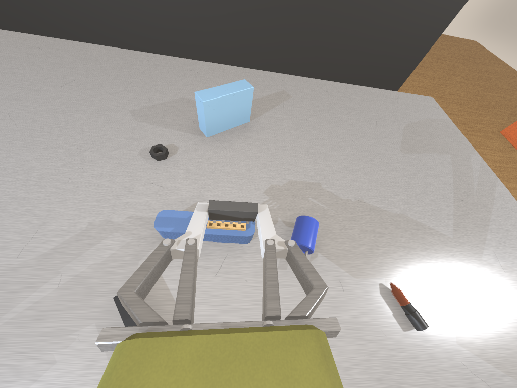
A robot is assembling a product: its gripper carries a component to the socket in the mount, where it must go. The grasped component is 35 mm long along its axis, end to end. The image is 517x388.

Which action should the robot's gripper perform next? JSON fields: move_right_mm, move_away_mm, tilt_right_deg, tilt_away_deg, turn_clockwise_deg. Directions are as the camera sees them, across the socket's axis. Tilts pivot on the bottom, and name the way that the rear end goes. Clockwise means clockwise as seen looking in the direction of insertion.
{"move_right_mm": -4.3, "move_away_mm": 0.6, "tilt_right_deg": -2, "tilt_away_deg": 0, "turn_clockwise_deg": 3}

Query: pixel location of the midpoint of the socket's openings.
(226, 225)

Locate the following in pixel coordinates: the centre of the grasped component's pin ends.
(231, 222)

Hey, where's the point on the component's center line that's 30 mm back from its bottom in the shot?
(233, 208)

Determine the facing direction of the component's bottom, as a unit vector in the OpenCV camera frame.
[-0.18, 0.51, 0.84]

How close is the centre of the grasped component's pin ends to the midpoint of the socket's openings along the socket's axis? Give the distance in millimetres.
Unclear at this size: probably 0 to 17 mm. A closer look would help.

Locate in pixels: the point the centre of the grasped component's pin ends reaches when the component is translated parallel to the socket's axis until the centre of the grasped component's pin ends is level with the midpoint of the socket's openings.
(231, 225)
